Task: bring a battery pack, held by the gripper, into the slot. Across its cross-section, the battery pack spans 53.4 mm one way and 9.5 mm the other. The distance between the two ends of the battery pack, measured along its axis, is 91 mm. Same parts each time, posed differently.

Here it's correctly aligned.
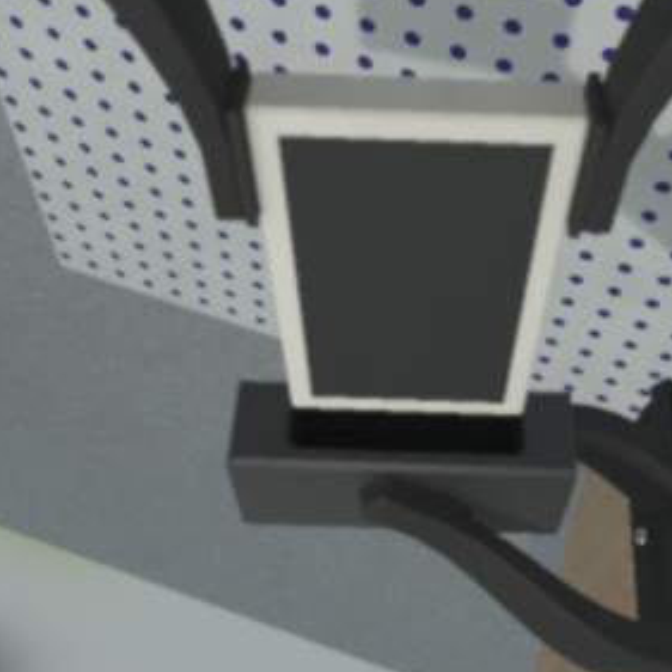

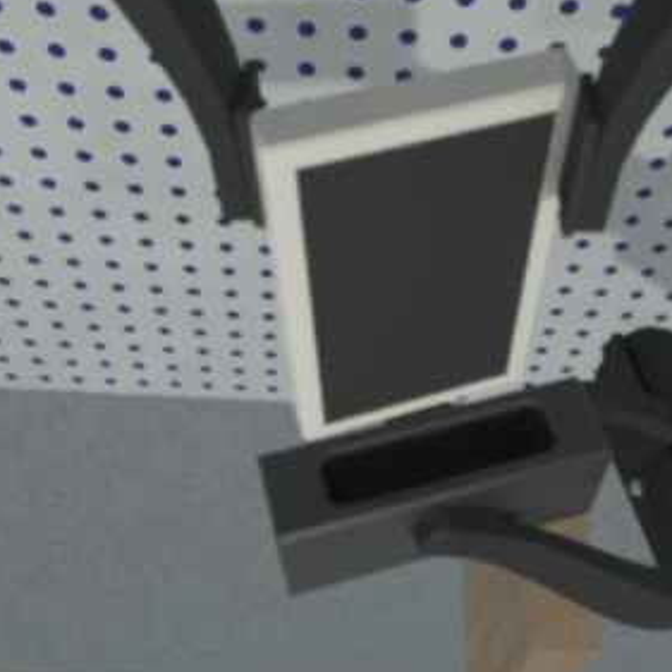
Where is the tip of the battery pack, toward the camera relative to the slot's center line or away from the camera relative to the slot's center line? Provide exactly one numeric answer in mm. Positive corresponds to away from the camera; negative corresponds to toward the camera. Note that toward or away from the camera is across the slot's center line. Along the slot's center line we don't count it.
+5.5
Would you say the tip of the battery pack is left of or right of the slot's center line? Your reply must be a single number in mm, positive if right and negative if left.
-7.8

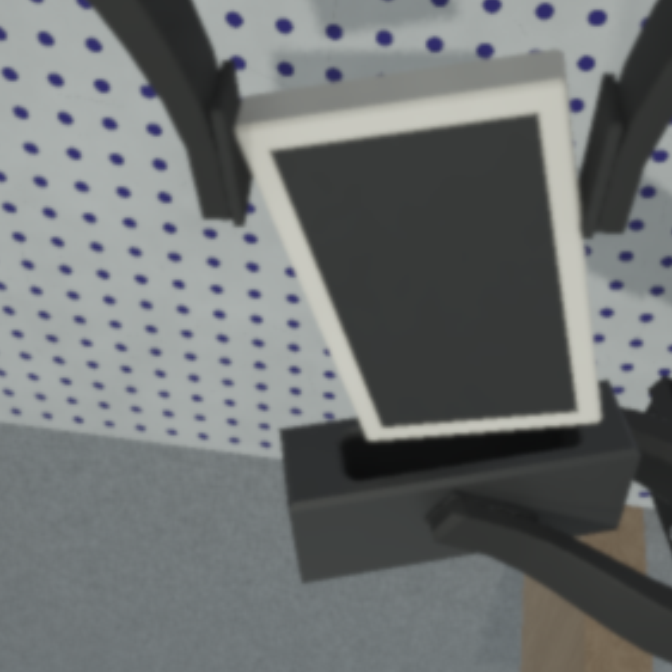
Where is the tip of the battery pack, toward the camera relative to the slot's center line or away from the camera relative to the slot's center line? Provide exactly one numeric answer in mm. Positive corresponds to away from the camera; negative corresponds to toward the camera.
-3.4
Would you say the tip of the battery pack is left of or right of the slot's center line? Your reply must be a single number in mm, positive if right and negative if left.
+4.4

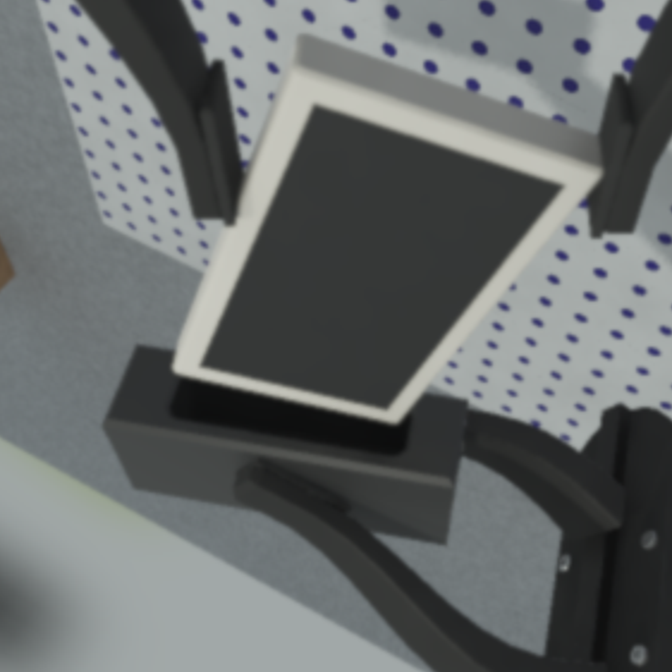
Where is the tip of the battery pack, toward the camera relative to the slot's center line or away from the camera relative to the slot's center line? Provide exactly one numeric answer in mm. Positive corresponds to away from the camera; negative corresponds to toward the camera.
+0.3
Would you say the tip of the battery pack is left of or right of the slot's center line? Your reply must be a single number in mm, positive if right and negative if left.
+1.1

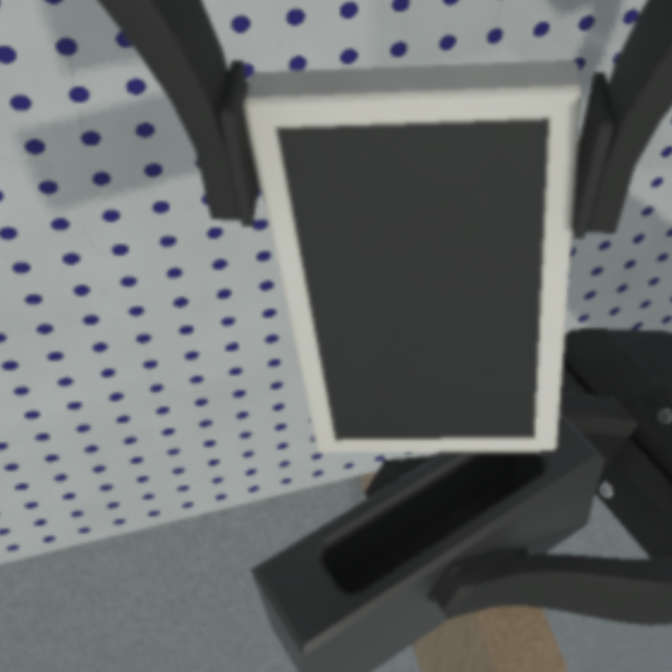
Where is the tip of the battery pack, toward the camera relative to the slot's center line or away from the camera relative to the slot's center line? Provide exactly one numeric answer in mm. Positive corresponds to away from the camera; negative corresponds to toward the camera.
+8.7

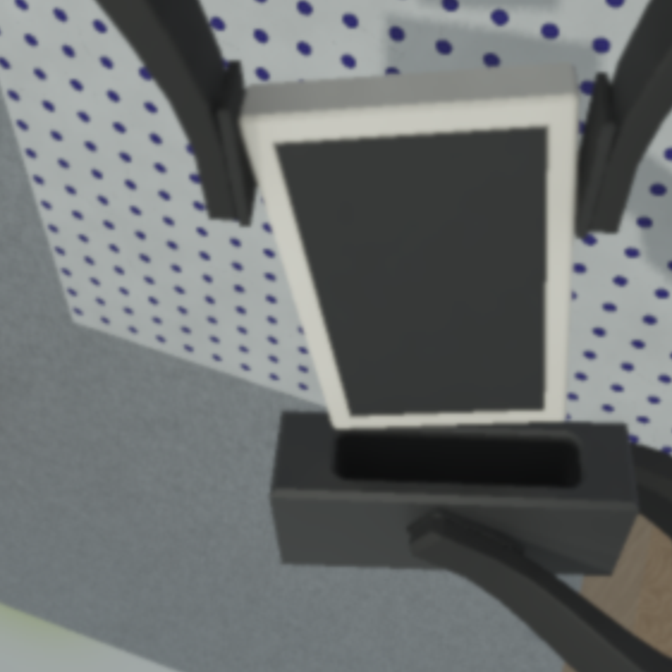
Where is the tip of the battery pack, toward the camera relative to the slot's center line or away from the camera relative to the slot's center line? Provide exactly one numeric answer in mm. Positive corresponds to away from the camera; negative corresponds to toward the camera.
+5.9
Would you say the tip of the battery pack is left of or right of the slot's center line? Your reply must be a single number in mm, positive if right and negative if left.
-3.3
